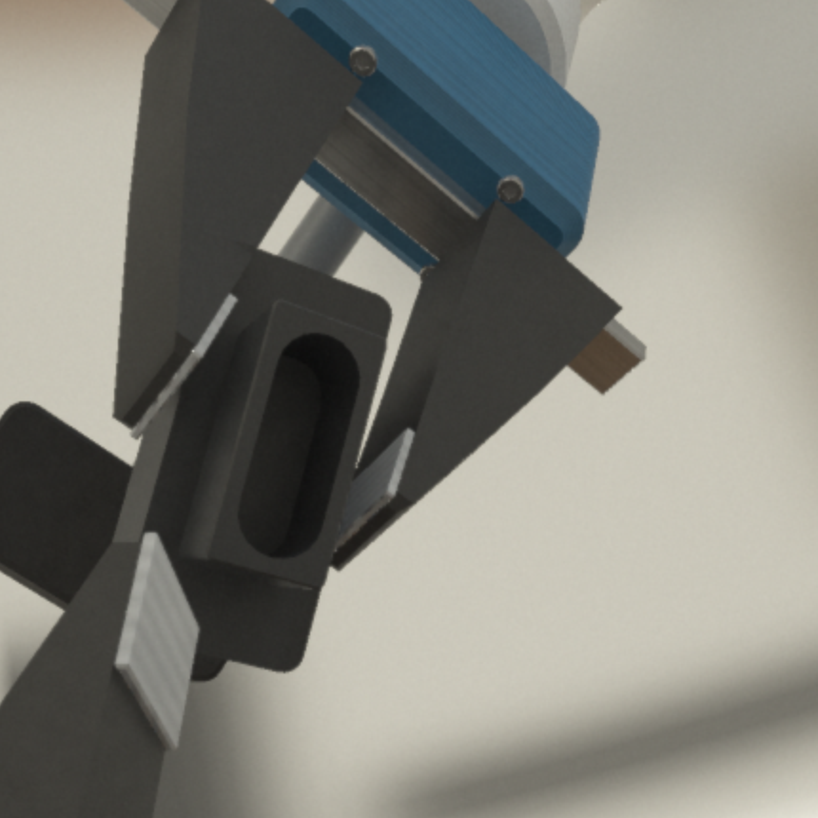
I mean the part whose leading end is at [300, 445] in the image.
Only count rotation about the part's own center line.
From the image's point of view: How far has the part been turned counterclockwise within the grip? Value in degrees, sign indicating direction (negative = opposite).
18
